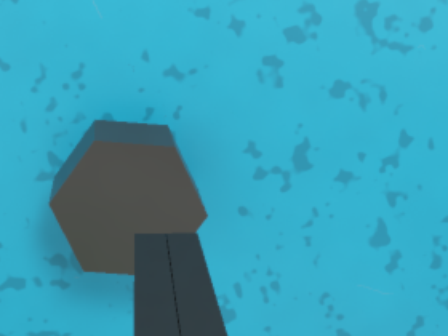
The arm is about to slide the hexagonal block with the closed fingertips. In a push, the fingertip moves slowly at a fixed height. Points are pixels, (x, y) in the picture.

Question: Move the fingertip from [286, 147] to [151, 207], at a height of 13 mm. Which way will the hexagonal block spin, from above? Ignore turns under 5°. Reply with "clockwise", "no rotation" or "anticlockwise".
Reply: clockwise
